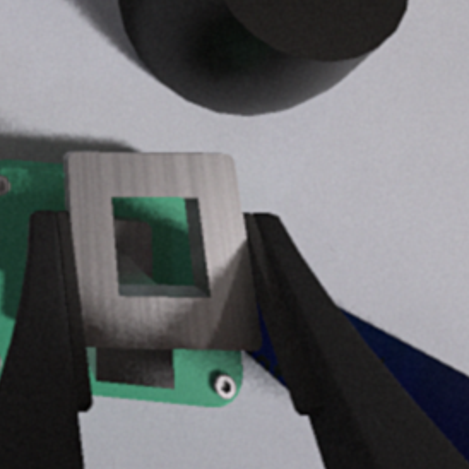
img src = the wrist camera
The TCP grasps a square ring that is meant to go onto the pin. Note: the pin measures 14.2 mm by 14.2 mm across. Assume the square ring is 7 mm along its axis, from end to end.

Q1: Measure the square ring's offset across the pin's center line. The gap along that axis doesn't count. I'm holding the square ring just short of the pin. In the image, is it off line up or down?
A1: up
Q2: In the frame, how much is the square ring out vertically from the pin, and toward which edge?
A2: 18.7 mm, toward the top edge
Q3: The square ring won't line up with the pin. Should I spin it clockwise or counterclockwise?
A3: Spin it 4.0° clockwise.
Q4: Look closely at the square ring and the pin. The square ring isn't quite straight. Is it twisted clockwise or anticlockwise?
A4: anticlockwise
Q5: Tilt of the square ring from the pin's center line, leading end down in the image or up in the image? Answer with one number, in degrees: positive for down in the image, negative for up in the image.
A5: 2.3
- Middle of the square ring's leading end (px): (147, 237)
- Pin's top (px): (134, 339)
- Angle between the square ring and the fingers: 62.1°
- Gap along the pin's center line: 9.0 mm
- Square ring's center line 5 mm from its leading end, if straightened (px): (155, 244)
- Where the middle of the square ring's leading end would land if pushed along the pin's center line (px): (133, 227)
